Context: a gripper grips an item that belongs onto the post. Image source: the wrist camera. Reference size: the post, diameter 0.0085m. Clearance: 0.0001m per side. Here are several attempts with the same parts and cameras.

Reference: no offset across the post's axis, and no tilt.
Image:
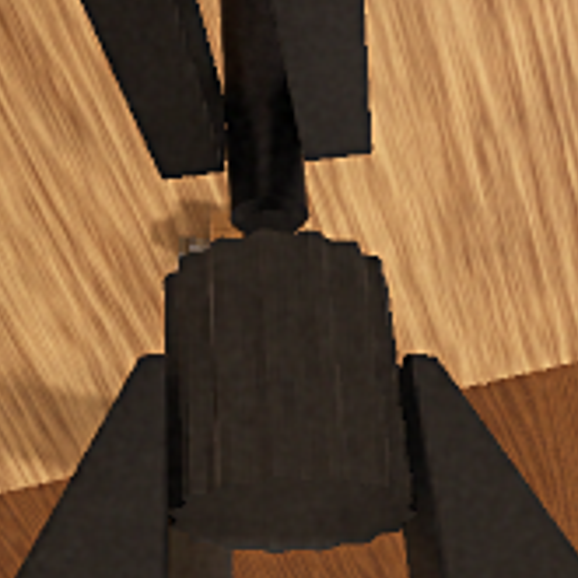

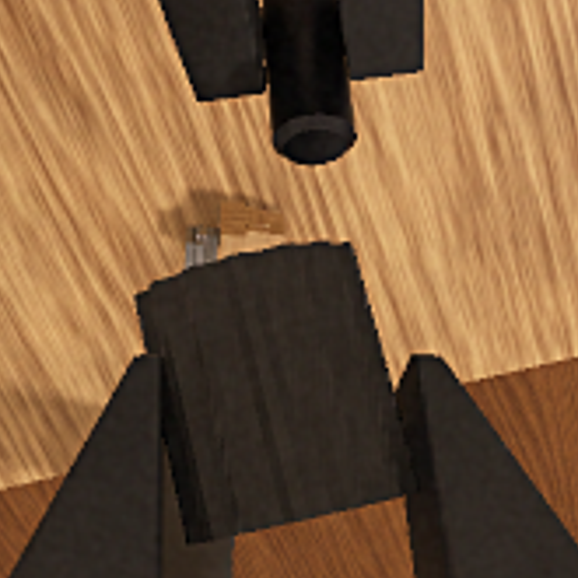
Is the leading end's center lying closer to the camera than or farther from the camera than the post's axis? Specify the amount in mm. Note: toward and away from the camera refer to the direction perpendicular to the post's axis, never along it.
7.6 mm farther
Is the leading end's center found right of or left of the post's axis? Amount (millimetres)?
8.0 mm left
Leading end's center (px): (243, 275)
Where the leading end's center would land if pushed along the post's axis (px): (239, 194)
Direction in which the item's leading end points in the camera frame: [-0.21, -0.92, 0.32]

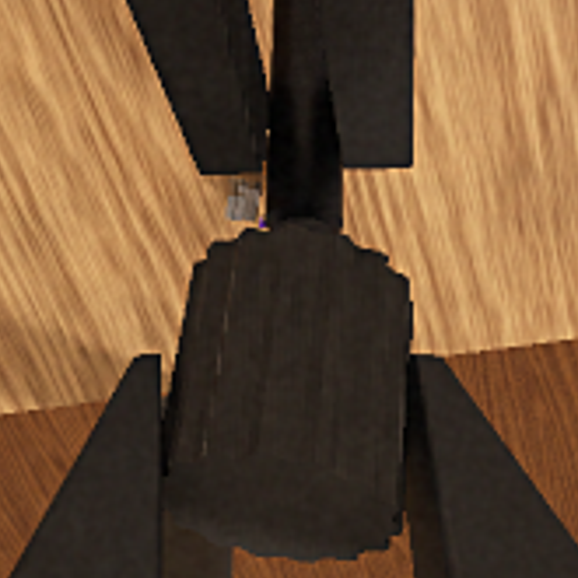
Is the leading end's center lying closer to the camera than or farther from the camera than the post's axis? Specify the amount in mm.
0.1 mm farther
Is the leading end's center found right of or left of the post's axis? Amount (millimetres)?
0.1 mm left
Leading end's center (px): (300, 291)
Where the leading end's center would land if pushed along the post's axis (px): (302, 232)
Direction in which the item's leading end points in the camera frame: [0.19, -0.75, 0.64]

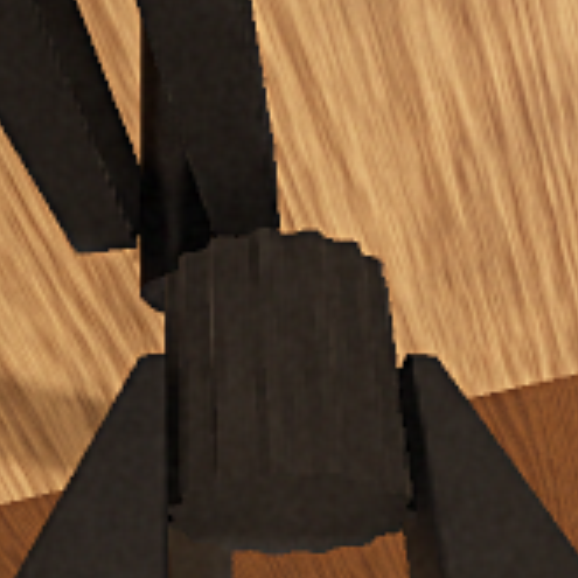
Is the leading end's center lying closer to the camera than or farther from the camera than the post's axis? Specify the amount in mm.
5.9 mm closer
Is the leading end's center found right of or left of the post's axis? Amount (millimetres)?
10.1 mm right
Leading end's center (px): (274, 285)
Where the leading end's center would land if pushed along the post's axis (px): (273, 273)
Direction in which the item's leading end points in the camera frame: [0.01, -0.80, 0.60]

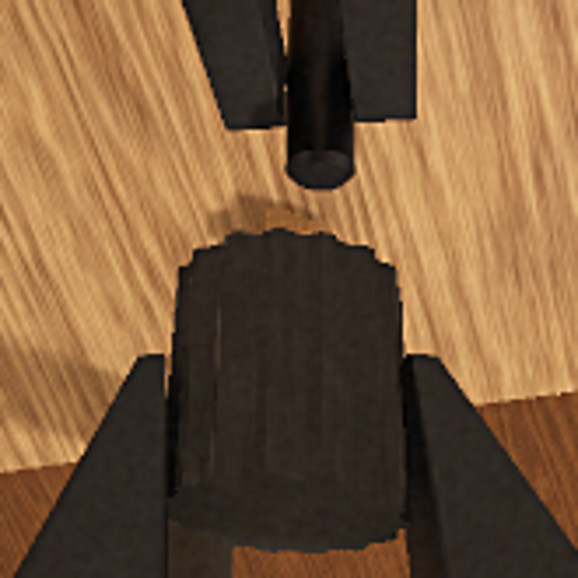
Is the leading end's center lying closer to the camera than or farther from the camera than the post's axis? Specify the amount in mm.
10.2 mm closer
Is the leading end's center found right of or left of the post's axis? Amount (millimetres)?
3.4 mm left
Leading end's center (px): (287, 285)
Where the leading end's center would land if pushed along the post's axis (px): (291, 126)
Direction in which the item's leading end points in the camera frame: [0.09, -0.81, 0.58]

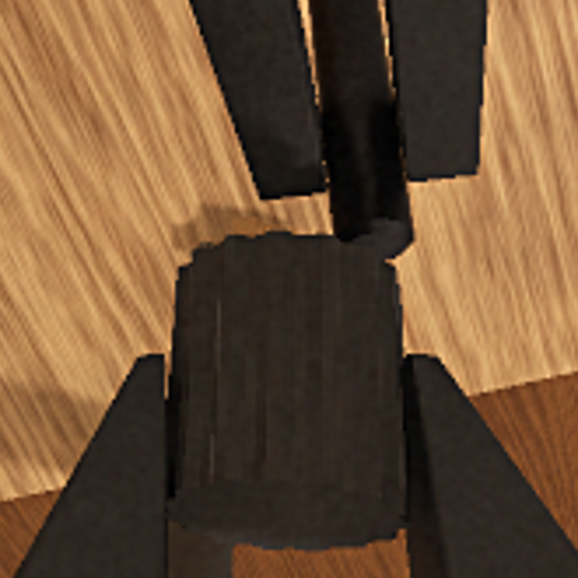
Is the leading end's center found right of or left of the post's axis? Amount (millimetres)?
9.3 mm left
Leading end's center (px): (287, 283)
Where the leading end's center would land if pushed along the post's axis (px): (284, 250)
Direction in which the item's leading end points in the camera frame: [0.08, -0.83, 0.56]

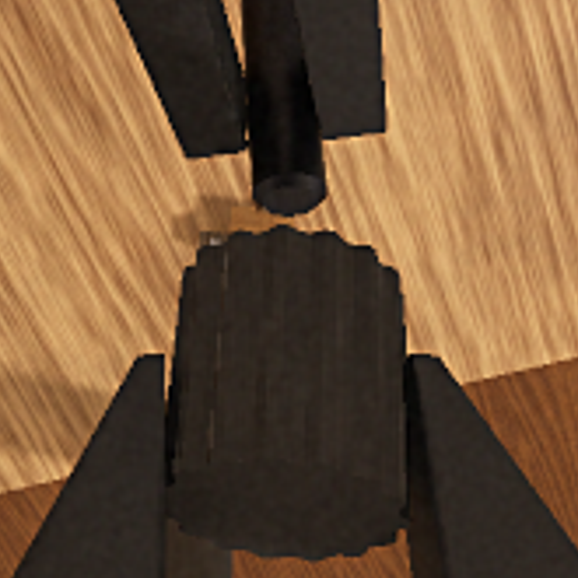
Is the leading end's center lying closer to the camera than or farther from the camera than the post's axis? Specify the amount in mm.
3.1 mm closer
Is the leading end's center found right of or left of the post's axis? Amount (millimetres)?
0.7 mm left
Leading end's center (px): (291, 290)
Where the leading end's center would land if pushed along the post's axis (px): (283, 187)
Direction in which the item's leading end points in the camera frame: [0.12, -0.75, 0.64]

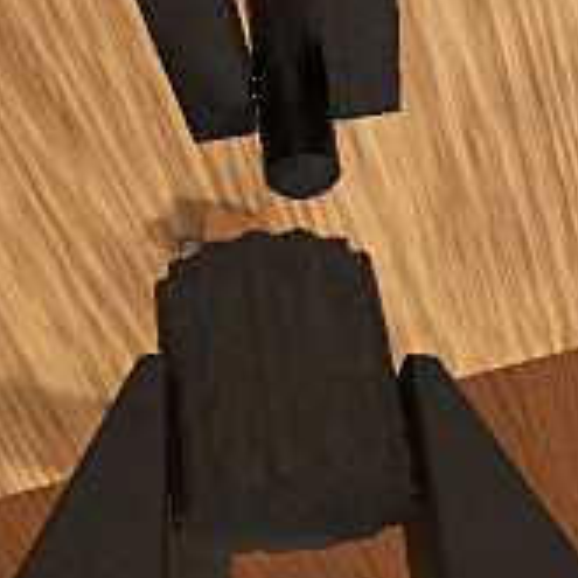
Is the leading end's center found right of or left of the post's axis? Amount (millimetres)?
5.3 mm left
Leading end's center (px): (264, 285)
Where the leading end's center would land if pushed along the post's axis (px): (254, 187)
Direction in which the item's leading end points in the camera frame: [-0.06, -0.80, 0.59]
